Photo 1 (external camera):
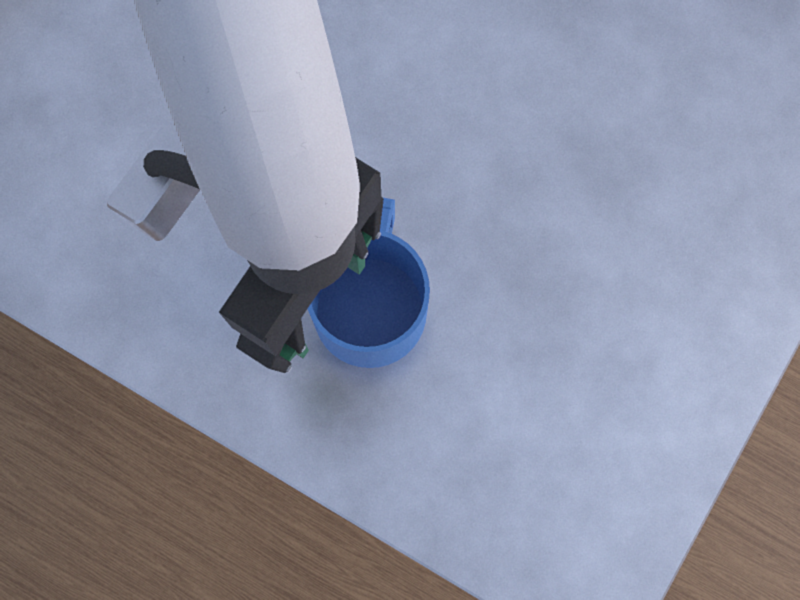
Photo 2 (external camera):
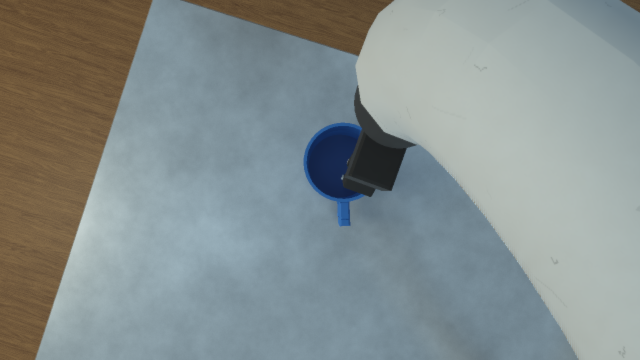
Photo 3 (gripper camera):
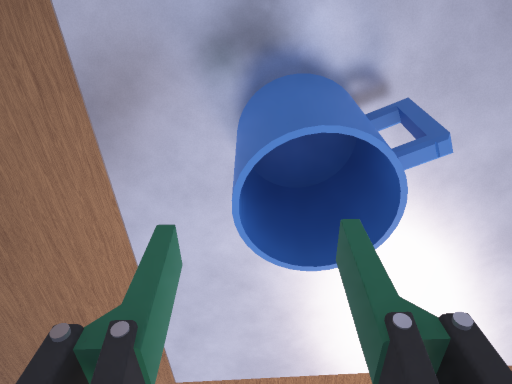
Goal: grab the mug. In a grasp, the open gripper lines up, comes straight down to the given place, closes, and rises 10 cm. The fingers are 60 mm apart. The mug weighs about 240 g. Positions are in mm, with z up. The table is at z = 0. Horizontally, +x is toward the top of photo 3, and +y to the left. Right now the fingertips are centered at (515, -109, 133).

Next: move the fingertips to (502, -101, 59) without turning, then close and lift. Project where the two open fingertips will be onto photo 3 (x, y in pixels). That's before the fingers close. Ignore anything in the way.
(188, 179) and (294, 176)

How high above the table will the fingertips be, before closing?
59 mm

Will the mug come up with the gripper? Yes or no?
Yes

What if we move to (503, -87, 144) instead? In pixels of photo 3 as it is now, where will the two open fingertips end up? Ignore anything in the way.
(115, 292) and (278, 288)

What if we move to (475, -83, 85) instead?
(153, 244) and (262, 241)

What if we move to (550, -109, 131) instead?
(167, 161) and (349, 156)

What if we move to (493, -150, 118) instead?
(282, 260) and (417, 256)

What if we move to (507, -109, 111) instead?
(189, 227) and (325, 222)

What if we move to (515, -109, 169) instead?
(158, 326) and (363, 320)

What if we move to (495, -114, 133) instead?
(196, 283) and (343, 279)

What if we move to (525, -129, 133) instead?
(229, 224) and (394, 219)
